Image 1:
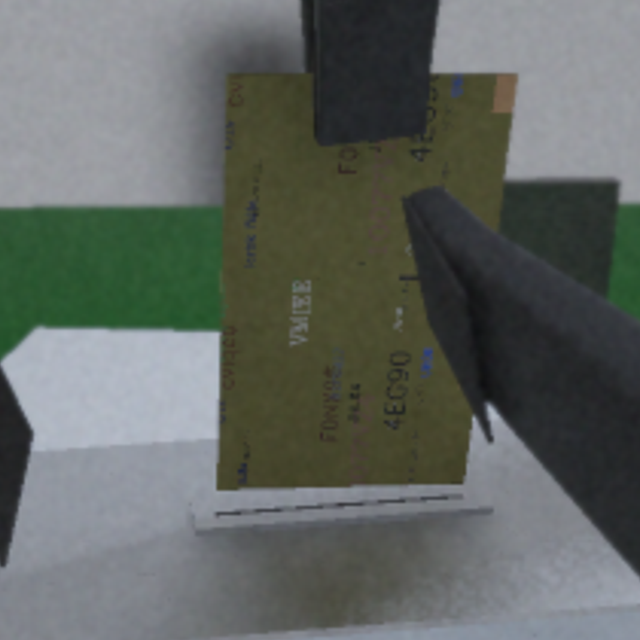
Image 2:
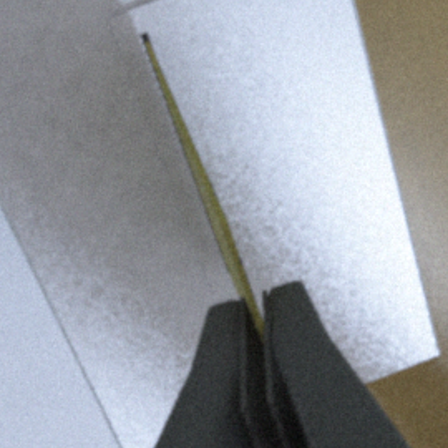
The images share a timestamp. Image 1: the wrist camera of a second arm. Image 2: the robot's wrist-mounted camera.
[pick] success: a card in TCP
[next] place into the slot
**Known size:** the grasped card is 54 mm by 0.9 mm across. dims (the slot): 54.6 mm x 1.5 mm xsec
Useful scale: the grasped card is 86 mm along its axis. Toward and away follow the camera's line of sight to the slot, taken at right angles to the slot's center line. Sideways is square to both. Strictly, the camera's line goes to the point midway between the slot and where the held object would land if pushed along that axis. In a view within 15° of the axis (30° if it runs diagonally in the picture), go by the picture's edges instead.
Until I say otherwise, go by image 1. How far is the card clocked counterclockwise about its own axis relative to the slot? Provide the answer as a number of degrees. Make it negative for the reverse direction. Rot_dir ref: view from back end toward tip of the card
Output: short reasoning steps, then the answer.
Across its tip, its midline runs from [223, 489] to [457, 483]
Matched to the slot, that would run from [223, 489] to [457, 483]
So it's rolled about 0°
=> 0
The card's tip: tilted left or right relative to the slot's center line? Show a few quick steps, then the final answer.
Tip at [341, 486]
50 mm back along its center line: [358, 263]
If it were straight, that would be at [344, 262]
The difference has a component of 14.3 px right
At about 5.16 px/mm, that's 14.3 / 5.16 = 2.8 mm
Its back end leans asin(2.8 / 50) = 3° that way, so its tip points left
=> left
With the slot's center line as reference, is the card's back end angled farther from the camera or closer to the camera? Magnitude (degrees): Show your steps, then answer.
If it were straight, the card would be seen about 62° from end-on
It's seen about 61° from end-on
Its back end leans 62 - 61 = 1° closer to the camera, so its tip points farther from the camera
=> closer, 1°
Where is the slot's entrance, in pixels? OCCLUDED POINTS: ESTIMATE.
[339, 505]
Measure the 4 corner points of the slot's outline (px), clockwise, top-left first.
[218, 512], [458, 494], [460, 498], [219, 515]
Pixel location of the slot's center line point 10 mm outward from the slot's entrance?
[340, 464]
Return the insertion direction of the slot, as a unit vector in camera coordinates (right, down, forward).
[0.05, 0.94, 0.34]
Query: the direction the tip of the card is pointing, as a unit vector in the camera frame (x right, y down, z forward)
[0.00, 0.93, 0.36]
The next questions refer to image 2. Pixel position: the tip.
[193, 169]
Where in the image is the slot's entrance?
[190, 161]
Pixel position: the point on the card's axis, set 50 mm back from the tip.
[237, 277]
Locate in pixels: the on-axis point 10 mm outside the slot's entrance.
[198, 176]
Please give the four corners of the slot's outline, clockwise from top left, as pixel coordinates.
[141, 38], [148, 35], [233, 268], [227, 270]
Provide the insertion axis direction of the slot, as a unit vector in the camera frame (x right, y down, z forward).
[-0.19, -0.49, 0.85]
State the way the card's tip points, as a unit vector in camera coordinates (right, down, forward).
[-0.18, -0.54, 0.82]
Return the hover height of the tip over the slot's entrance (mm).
4.6 mm
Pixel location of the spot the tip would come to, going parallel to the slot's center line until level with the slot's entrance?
[190, 162]
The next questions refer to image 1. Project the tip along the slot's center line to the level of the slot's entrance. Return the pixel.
[340, 505]
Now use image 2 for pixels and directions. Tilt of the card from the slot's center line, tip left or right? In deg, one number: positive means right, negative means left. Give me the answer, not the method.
2
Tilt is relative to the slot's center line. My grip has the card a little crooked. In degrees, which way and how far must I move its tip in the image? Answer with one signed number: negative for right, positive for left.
2°
